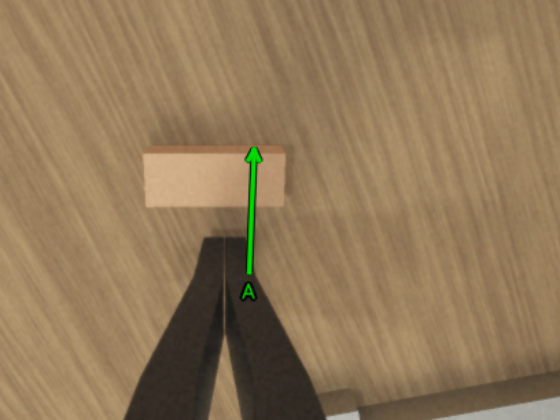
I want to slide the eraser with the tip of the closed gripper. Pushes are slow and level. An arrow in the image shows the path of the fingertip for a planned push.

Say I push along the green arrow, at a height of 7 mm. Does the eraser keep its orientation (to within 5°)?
No.
